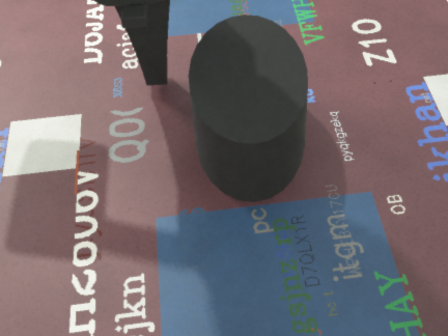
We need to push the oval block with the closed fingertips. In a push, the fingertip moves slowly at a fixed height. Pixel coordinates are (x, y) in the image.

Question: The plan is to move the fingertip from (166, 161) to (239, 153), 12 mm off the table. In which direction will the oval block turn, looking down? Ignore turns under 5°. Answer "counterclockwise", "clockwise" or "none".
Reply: counterclockwise
